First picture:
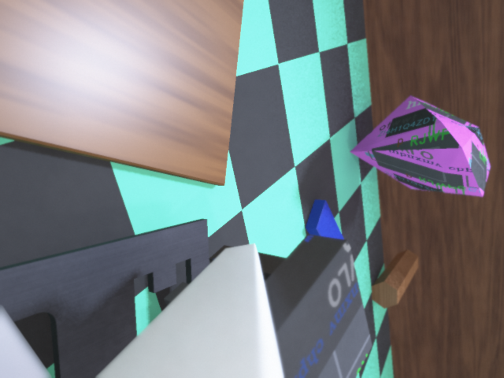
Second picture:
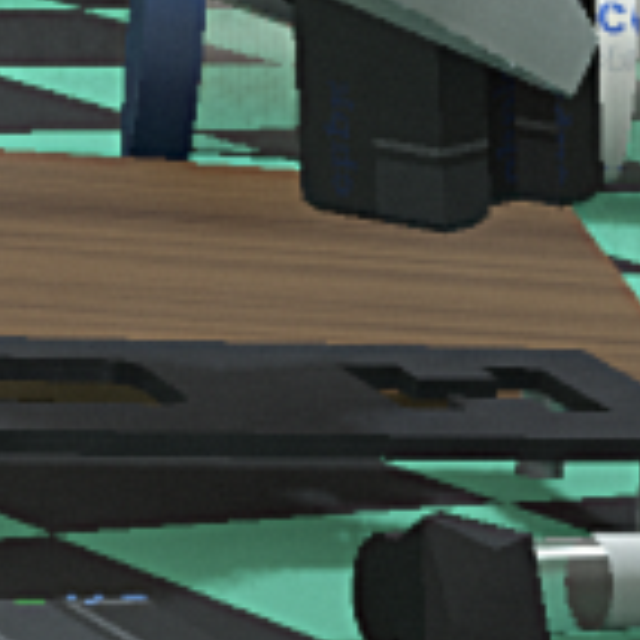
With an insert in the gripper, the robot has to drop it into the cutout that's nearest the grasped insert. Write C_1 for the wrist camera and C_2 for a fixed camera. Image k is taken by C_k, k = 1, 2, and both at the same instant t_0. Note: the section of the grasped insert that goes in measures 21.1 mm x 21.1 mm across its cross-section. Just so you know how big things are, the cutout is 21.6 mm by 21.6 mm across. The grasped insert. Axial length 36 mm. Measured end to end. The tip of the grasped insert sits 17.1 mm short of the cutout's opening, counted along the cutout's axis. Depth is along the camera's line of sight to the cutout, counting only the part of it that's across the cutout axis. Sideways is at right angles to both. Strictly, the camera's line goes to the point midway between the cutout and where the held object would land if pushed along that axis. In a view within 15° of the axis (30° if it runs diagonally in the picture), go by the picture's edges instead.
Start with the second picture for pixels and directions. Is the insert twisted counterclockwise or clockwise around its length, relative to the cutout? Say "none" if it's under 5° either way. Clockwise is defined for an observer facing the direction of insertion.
counterclockwise
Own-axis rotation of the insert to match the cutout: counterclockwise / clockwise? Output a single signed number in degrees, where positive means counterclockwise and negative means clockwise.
-23.1
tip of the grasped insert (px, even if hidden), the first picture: [207, 301]
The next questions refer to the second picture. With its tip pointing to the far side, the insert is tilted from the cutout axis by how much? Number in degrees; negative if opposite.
2.8
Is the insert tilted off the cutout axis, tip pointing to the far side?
yes
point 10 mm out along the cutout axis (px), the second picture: [483, 287]
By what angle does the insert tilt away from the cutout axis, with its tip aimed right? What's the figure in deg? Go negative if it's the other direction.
7.5
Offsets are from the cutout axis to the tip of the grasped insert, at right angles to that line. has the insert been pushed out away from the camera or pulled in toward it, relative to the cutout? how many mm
pushed out away from the camera, 4 mm
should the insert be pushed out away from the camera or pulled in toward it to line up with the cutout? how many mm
pulled in toward the camera, 4 mm
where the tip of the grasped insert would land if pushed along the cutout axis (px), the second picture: [437, 377]
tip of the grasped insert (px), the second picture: [453, 206]
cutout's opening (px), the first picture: [166, 304]
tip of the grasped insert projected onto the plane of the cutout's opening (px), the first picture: [160, 289]
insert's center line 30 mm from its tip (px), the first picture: [306, 338]
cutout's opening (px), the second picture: [473, 387]
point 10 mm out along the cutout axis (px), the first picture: [192, 311]
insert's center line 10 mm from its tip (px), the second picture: [449, 106]
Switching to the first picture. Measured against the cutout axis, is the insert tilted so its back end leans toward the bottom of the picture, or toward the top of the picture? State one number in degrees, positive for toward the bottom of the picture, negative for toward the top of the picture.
4.0
